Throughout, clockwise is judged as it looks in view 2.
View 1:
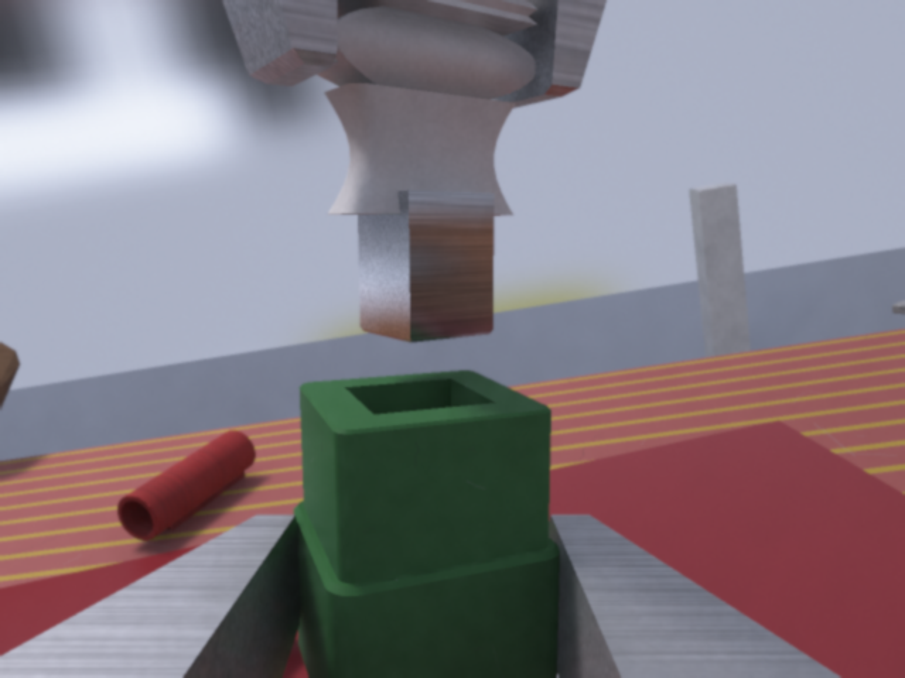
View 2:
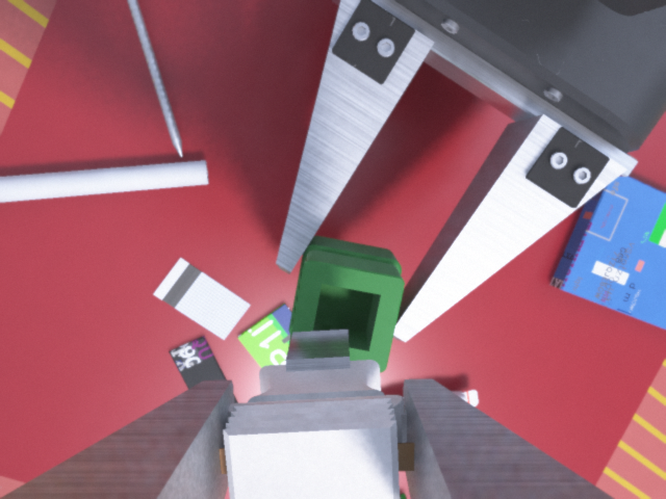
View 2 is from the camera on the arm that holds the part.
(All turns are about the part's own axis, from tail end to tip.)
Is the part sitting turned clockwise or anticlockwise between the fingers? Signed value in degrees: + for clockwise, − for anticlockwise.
-3
